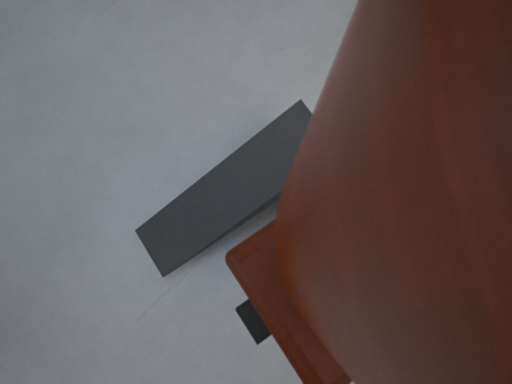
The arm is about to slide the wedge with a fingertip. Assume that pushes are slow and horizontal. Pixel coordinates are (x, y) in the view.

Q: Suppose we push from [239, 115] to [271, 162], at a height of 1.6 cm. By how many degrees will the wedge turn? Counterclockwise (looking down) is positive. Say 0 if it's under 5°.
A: -16
